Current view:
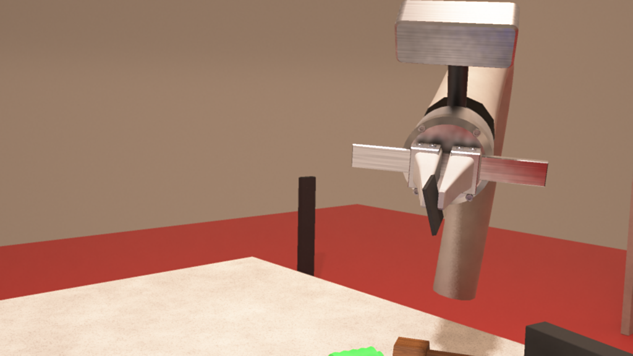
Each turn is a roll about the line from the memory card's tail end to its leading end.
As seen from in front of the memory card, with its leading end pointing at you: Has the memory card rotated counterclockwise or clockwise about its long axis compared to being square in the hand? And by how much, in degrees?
counterclockwise, 17°
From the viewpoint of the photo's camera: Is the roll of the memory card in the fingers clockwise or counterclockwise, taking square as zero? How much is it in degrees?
counterclockwise, 17°
